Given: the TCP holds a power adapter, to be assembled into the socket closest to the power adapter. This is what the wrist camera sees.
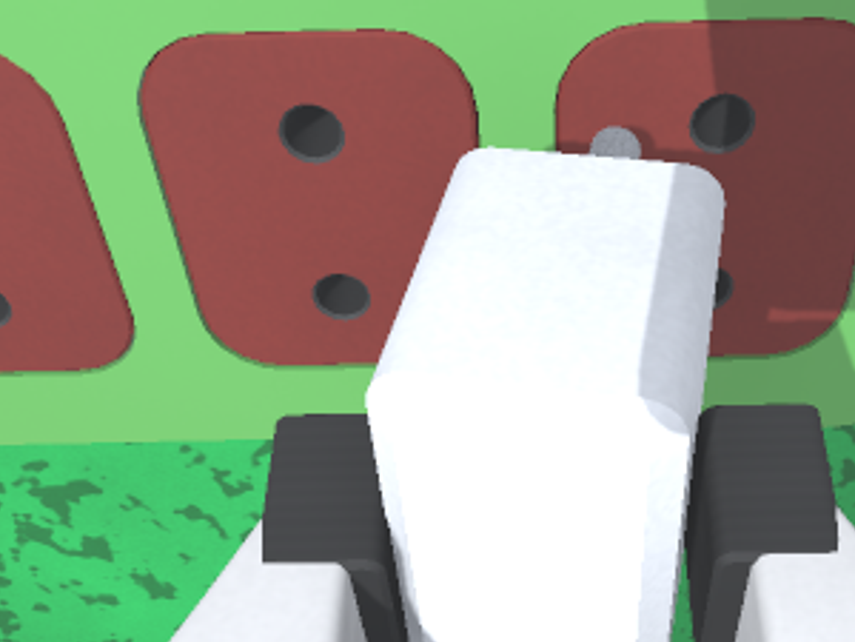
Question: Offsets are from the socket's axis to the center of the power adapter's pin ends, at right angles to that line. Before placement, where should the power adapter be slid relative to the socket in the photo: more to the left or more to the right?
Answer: It should be slid more to the right.

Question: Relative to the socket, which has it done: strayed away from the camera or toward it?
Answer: toward

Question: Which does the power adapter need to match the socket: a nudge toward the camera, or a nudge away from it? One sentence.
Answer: It needs a nudge away from the camera.

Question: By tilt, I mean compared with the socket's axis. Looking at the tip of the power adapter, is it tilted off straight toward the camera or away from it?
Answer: Away

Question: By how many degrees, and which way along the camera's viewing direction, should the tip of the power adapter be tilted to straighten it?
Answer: 2° toward the camera

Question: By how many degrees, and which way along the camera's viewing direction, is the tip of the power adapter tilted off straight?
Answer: 2° away from the camera

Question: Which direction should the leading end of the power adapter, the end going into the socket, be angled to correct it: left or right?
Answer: left
